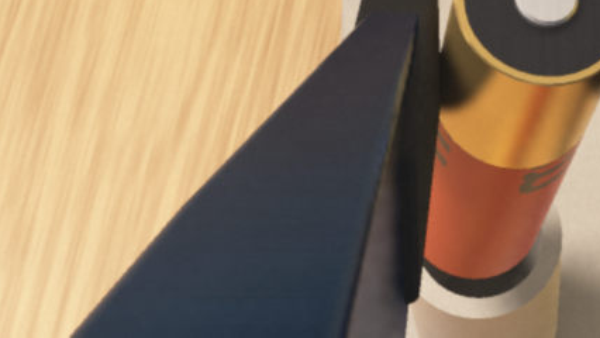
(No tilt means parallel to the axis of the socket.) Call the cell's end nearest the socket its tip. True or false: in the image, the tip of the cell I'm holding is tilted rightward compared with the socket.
False
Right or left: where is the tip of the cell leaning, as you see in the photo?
left
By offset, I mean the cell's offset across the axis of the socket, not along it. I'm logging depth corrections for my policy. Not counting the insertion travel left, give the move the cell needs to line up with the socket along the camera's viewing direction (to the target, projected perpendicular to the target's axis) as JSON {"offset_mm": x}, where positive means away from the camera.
{"offset_mm": 4.4}
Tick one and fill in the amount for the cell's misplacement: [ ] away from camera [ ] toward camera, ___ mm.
Toward camera, 4.4 mm
